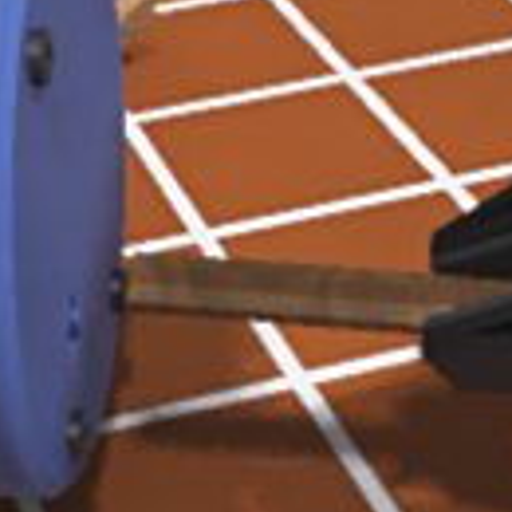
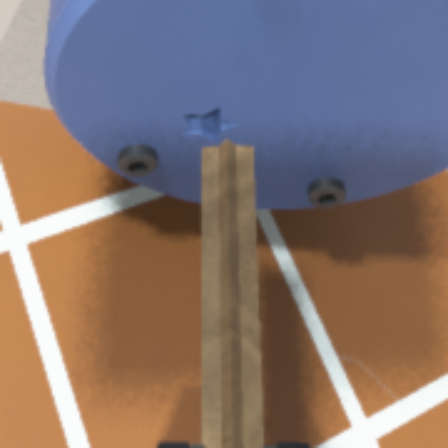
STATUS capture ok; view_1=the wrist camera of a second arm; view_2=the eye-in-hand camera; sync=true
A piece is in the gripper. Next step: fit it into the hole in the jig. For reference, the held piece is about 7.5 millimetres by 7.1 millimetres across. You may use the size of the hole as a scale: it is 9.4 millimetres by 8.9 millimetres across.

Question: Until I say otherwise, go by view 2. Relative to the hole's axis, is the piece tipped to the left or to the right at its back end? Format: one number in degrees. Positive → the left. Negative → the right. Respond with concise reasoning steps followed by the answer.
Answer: Tip at (227, 150)
30 mm back along its center line: (231, 396)
If it were straight, that would be at (238, 391)
The difference has a component of 7.0 px to the left
At about 8.1 px/mm, that's 7.0 / 8.1 = 0.9 mm
Its back end leans asin(0.9 / 30) = 2° that way, so its tip points to the right
=> 2
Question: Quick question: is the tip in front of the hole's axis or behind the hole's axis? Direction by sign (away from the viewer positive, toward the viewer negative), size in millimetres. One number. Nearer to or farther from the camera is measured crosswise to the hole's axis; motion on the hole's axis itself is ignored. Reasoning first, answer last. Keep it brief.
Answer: View 2: tip at (227, 150), hole at (207, 124)
View 1: tip at (130, 281), hole at (74, 326)
Let g be the gap along the axis, d the offset away from view 2's camera, and s the offset to the right in view 2
s ≈ 2.9 mm
In view 2 it looks 3.4 mm out along the axis: 0.87 g + 0.5 d = 3.4
In view 1 it looks -5.6 mm across the axis (down is positive): 0.54 d - 0.84 s = -5.6
Solving: g = 7.3 mm, d = -5.9 mm
=> -5.9
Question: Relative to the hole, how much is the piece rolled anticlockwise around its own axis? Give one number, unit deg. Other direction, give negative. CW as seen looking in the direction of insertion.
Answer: 22
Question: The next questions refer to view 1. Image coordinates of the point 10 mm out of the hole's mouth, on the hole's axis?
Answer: (155, 328)
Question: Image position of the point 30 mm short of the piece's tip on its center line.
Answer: (379, 301)
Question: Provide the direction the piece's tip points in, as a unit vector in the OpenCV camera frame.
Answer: [-0.99, -0.08, 0.11]
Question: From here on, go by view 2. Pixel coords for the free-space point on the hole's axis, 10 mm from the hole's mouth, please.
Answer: (209, 191)
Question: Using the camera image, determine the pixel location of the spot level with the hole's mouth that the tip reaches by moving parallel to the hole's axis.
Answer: (225, 102)
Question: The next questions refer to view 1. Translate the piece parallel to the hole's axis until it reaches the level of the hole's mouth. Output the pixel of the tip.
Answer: (70, 279)
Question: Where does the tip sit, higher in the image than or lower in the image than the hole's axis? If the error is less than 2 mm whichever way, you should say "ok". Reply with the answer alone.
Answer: Higher
